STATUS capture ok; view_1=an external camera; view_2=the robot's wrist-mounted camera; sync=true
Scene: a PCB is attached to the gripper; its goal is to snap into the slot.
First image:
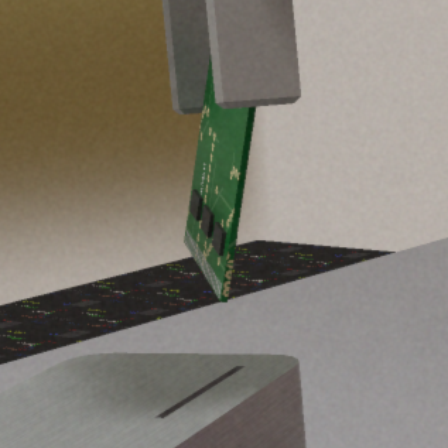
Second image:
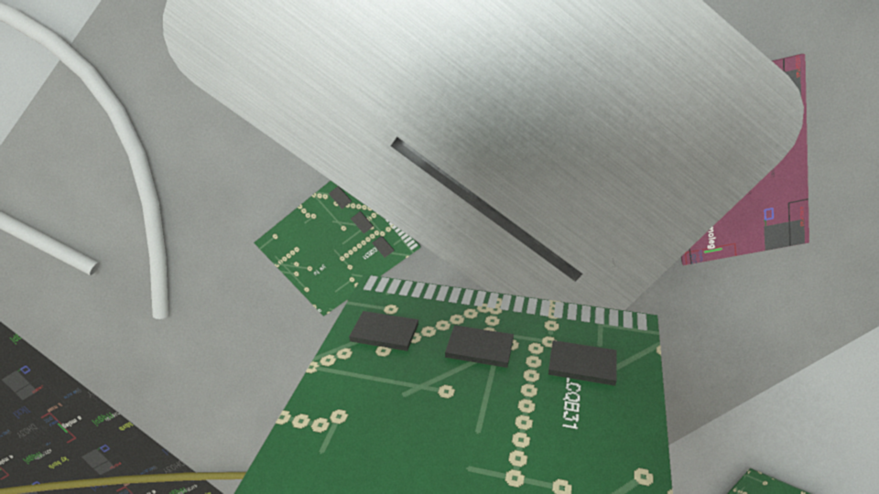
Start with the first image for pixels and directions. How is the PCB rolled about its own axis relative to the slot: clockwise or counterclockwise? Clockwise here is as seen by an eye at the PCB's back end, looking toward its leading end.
Counterclockwise
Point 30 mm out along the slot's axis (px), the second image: [485, 278]
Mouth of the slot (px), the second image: [489, 211]
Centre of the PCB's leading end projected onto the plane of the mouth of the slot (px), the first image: [215, 386]
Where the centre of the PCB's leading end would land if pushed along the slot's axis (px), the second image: [502, 229]
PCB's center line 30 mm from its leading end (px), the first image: [221, 150]
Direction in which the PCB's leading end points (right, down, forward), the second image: [0.25, -0.56, 0.79]
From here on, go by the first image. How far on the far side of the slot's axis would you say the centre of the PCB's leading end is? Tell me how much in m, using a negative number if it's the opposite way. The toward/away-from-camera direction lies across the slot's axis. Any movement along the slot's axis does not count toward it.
0.0034
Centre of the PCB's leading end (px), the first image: [204, 271]
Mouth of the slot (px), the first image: [201, 390]
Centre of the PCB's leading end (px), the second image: [502, 296]
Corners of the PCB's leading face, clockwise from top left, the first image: [184, 243], [190, 243], [226, 302], [220, 302]
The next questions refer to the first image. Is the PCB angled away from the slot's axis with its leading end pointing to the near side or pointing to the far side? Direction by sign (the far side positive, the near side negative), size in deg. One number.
7
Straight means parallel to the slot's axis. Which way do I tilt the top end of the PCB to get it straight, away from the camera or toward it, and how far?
Away from the camera, 7 degrees
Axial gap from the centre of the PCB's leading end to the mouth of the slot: 0.0284 m
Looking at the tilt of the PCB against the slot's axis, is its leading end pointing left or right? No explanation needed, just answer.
Left
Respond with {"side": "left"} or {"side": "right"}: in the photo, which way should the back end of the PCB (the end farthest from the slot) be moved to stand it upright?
{"side": "left"}
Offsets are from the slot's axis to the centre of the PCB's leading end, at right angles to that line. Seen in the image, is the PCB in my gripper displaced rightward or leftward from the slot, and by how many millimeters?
Rightward, 3.2 mm
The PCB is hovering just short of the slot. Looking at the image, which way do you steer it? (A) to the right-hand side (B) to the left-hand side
B
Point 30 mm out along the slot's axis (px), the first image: [190, 268]
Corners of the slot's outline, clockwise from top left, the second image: [396, 136], [583, 273], [575, 282], [390, 146]
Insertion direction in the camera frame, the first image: [0.06, 0.98, 0.20]
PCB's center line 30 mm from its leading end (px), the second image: [461, 457]
